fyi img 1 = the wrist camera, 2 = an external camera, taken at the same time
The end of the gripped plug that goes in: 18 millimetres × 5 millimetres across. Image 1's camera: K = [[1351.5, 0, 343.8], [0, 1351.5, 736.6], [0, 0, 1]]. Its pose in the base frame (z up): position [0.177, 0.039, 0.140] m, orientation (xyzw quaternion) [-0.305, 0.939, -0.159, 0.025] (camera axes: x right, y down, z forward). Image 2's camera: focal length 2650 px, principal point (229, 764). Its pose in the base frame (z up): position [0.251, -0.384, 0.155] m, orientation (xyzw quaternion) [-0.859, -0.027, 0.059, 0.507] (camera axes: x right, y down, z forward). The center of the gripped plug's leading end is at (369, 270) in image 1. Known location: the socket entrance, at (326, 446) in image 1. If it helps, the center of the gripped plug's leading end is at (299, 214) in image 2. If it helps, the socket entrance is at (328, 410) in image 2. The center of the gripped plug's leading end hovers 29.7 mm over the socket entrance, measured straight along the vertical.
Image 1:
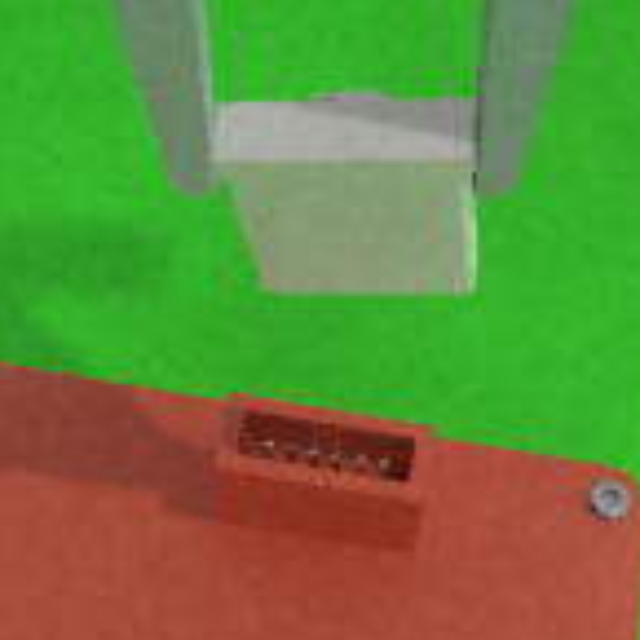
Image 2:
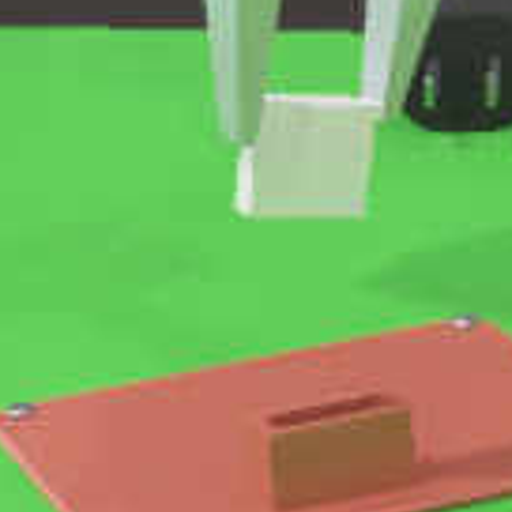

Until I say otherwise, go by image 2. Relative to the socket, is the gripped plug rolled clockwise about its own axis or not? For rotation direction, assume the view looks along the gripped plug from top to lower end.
no

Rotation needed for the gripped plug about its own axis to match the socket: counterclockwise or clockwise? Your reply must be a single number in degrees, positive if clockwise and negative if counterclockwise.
+3

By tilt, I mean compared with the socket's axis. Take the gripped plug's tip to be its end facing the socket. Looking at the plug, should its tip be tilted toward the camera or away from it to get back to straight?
away

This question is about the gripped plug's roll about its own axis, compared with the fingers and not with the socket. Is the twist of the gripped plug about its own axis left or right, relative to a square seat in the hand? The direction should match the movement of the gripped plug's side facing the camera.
left

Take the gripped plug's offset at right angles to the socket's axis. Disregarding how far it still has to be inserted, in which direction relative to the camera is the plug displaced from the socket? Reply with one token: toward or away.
toward

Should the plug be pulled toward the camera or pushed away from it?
pushed

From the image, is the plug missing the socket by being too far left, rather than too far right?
Yes

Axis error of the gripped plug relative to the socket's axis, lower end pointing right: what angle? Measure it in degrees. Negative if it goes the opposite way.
-10

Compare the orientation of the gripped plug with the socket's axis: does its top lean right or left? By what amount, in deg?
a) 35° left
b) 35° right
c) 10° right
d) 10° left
c
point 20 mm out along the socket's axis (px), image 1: (334, 333)
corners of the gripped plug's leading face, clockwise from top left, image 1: (269, 245), (478, 245), (473, 295), (262, 294)
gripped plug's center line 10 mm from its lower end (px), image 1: (353, 186)
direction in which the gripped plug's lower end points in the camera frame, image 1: [0.15, 0.33, 0.93]
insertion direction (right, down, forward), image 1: [-0.05, 0.31, 0.95]
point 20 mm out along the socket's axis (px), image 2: (320, 278)
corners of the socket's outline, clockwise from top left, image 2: (262, 417), (379, 392), (394, 404), (276, 429)
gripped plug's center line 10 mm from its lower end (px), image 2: (307, 142)
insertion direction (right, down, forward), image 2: [0.08, 0.87, 0.48]
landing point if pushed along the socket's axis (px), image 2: (312, 414)
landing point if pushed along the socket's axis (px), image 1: (350, 450)

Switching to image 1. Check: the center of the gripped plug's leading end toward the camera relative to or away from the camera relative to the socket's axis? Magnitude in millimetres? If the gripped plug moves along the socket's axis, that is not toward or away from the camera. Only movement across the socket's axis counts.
0.3 mm toward

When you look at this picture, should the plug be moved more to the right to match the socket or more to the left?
left

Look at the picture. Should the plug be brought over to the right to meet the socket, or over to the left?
left
